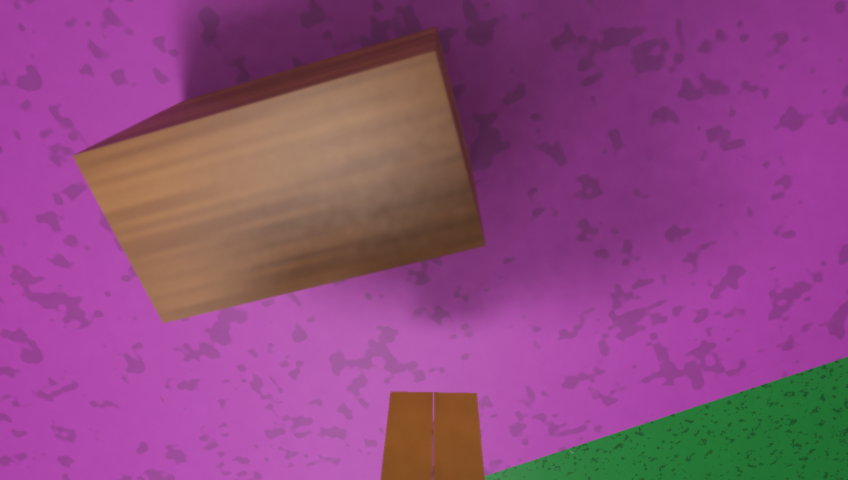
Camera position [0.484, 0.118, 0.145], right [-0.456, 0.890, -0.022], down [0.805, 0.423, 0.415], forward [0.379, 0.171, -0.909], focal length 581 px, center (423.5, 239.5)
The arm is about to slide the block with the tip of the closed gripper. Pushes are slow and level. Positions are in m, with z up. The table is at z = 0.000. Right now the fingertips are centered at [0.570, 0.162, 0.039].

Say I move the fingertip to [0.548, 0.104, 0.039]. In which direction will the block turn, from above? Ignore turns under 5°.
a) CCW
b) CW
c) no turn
b

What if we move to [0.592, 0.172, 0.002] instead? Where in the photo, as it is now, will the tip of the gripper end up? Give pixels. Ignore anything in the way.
[429, 402]

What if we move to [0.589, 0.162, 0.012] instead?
[402, 406]

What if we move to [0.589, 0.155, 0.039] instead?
[373, 470]

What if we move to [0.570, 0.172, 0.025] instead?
[469, 402]

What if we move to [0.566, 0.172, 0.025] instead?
[475, 390]
